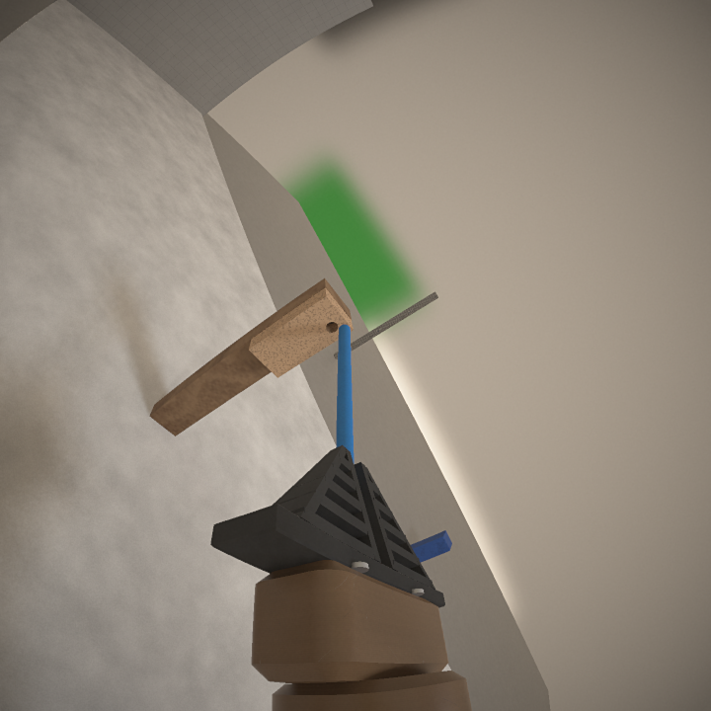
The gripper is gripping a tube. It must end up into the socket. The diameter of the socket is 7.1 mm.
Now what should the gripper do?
Tilt the tube's tail end 4.9 degrees right, pivoting on its tip. Shift the tube 7 mm left. Then slide it straight in.
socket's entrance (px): [331, 327]
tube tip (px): [344, 329]
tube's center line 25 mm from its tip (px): [344, 354]
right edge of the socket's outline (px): [338, 326]
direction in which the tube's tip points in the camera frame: [-0.03, -0.57, 0.82]
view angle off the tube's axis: 30.6 degrees
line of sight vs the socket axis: 30.2 degrees
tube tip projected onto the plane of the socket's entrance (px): [343, 326]
